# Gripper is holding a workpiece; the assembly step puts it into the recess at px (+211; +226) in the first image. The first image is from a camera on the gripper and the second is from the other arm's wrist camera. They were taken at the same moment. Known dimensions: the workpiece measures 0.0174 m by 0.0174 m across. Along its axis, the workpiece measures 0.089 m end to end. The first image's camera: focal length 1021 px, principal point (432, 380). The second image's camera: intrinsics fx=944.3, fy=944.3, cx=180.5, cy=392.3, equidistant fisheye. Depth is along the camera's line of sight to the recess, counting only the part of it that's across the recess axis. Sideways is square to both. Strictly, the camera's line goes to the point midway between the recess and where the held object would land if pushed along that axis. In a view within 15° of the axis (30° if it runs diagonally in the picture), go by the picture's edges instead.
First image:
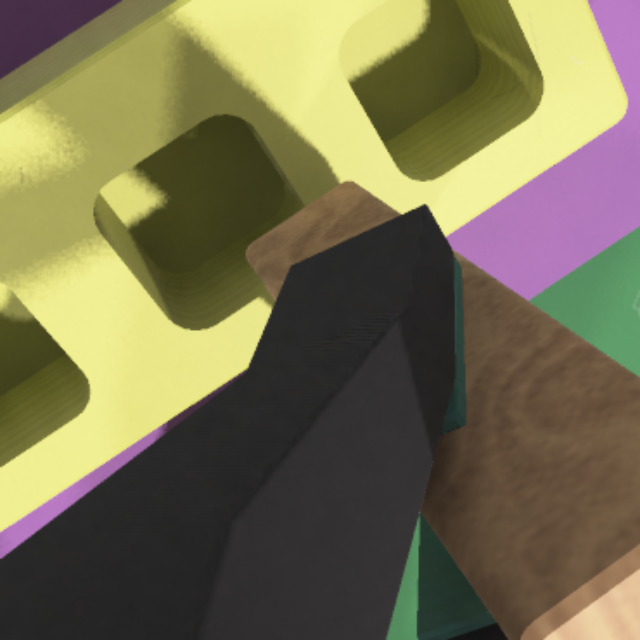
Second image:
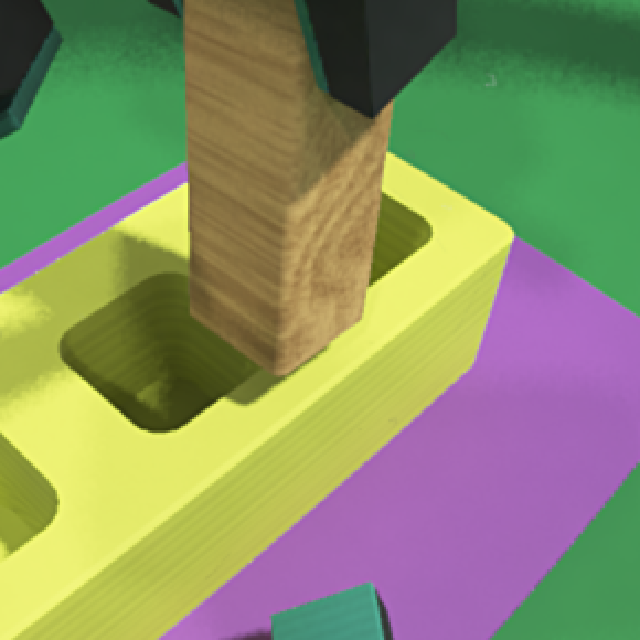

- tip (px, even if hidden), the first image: (330, 265)
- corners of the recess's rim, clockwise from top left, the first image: (76, 203), (236, 99), (332, 248), (187, 344)
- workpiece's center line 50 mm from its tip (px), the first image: (463, 403)
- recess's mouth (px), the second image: (164, 346)
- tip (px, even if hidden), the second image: (276, 317)
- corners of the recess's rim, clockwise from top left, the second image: (43, 344), (170, 262), (287, 349), (157, 446)
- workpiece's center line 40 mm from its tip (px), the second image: (292, 44)
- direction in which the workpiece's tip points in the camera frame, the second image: [0.02, 0.68, 0.73]
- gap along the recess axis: 7.1 mm
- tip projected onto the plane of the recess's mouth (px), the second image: (273, 351)
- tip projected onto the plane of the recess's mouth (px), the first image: (318, 249)
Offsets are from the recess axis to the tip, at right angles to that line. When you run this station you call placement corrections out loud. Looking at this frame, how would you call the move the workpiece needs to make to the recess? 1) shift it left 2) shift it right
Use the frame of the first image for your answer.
1
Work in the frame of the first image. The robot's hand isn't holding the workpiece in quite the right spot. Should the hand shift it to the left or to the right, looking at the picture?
It should shift it to the left.
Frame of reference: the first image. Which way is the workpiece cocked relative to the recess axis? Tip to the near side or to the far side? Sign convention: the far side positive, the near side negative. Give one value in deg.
+3
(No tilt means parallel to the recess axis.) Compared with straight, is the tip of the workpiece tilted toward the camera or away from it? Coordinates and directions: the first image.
The tip is tilted 3° away from the camera.
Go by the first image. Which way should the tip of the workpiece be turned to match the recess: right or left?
Right
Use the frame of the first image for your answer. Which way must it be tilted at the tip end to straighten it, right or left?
right
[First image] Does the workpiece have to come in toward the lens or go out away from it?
in
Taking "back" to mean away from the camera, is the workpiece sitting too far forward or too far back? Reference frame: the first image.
too far back
